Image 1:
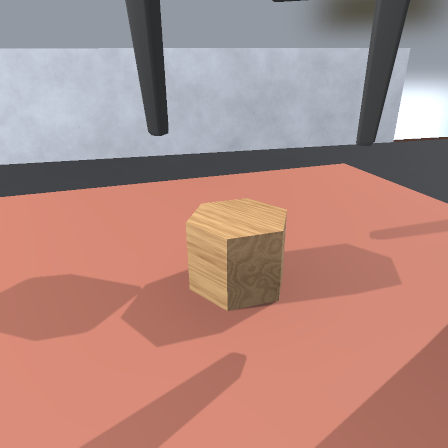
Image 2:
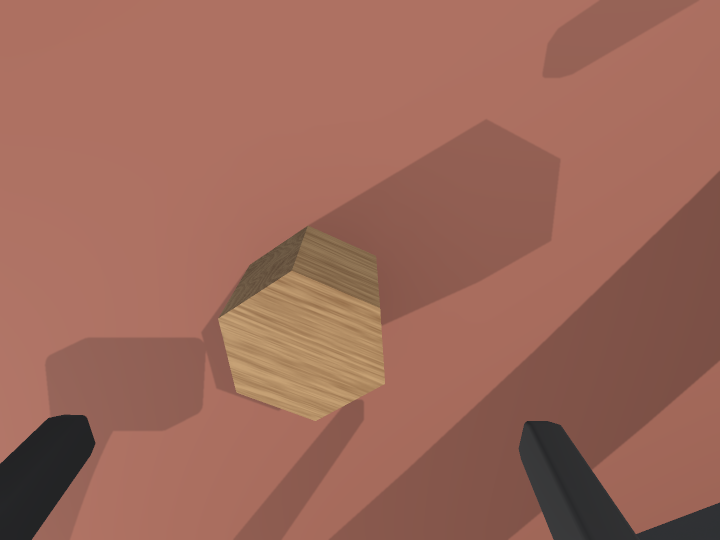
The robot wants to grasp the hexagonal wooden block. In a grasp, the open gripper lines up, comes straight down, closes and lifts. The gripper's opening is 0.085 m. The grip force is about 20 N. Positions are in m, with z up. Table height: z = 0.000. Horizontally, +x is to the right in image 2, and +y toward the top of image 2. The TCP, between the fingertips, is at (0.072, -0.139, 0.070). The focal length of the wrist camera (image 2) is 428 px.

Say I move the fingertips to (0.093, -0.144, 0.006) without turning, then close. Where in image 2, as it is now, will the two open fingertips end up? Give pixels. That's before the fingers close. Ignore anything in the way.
(267, 298) and (517, 301)

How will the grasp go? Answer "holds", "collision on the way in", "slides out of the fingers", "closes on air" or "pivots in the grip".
collision on the way in

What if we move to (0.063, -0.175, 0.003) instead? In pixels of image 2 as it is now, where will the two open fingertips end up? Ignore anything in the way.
(194, 367) and (420, 370)
